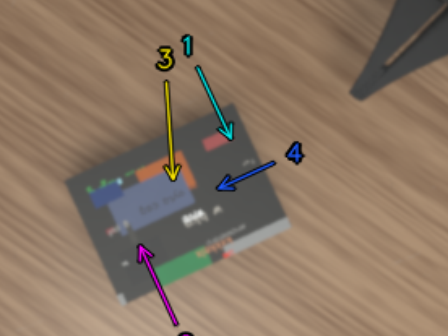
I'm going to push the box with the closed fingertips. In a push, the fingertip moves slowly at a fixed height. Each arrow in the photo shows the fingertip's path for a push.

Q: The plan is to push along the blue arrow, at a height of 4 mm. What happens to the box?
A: It slides along with almost no turn.
